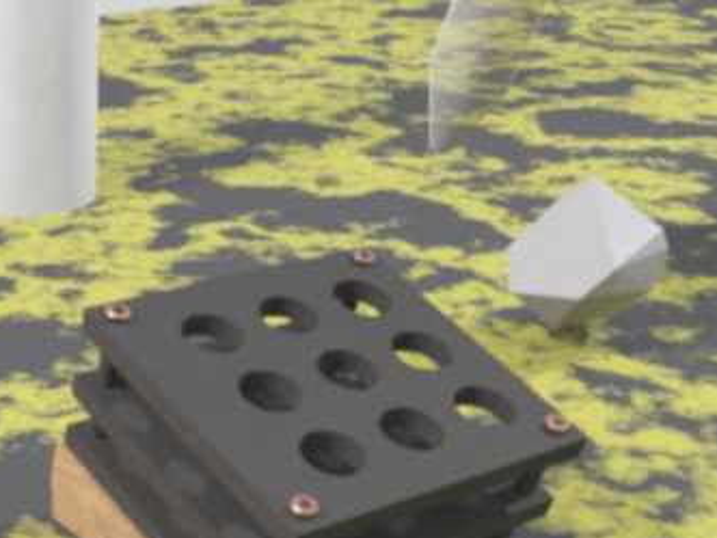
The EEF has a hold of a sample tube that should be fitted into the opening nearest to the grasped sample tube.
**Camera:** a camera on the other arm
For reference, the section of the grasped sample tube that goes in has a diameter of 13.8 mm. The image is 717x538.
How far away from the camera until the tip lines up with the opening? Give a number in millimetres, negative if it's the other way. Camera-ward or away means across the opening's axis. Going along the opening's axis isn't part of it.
-4
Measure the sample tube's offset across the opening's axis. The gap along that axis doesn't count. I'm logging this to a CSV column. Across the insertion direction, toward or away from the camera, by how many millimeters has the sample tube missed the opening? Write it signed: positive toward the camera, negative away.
-4
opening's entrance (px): (332, 452)
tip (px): (439, 149)
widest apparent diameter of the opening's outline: 71 px
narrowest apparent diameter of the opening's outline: 42 px
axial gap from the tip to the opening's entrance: 62 mm
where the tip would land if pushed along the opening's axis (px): (334, 441)
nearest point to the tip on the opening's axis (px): (438, 159)
